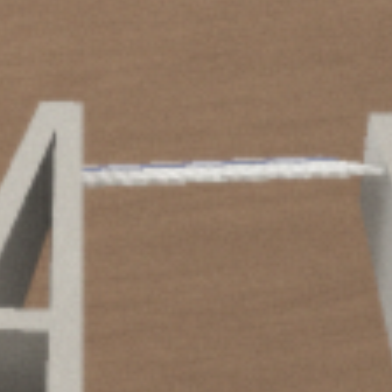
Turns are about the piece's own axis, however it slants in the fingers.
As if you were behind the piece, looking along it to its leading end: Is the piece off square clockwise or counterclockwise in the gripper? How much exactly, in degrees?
4° counterclockwise
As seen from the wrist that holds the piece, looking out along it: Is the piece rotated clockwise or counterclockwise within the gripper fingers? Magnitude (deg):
4° counterclockwise
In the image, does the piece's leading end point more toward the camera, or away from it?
Away
